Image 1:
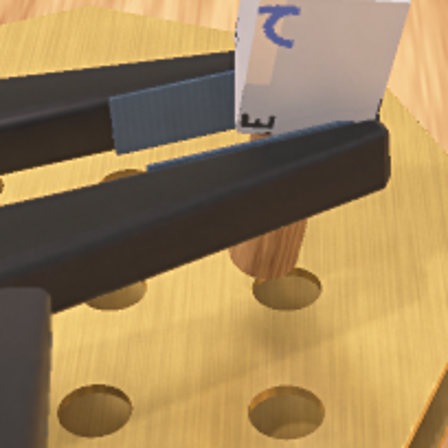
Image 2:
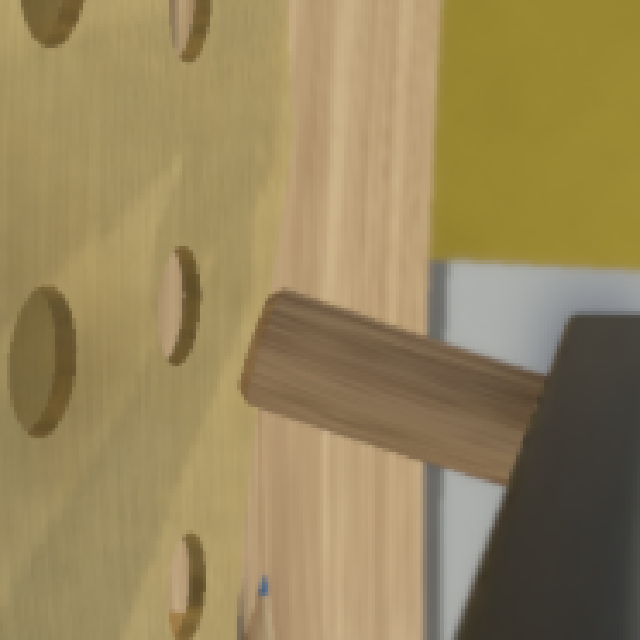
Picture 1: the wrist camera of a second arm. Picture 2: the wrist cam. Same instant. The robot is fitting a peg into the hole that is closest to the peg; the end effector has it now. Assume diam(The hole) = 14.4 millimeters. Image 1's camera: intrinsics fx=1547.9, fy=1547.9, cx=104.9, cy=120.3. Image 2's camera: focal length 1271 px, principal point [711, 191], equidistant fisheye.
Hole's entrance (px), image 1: [286, 288]
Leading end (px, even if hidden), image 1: [262, 254]
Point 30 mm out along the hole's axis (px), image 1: [283, 169]
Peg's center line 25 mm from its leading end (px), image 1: [279, 179]
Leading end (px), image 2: [254, 342]
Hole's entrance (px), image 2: [180, 305]
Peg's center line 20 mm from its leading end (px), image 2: [418, 396]
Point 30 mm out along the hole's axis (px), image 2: [421, 323]
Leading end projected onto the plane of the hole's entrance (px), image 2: [166, 334]
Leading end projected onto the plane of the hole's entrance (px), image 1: [264, 296]

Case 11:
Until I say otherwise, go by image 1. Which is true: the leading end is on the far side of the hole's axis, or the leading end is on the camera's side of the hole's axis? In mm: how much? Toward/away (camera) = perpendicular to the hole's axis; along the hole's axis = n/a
2.6 mm to the camera's side

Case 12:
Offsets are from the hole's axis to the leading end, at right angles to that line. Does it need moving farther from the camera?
Yes.

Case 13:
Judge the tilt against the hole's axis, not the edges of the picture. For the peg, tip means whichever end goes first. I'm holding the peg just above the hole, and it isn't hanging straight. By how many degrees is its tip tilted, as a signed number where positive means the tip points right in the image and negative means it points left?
-9°

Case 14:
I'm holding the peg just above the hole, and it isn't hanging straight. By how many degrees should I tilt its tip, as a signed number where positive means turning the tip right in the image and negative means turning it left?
9°

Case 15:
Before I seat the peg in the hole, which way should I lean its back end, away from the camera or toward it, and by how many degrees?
Away from the camera, by 17 degrees.

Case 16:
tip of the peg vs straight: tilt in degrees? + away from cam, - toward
+17°

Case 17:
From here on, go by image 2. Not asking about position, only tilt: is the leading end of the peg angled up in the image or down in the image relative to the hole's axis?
Up

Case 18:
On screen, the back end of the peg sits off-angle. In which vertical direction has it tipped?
Down
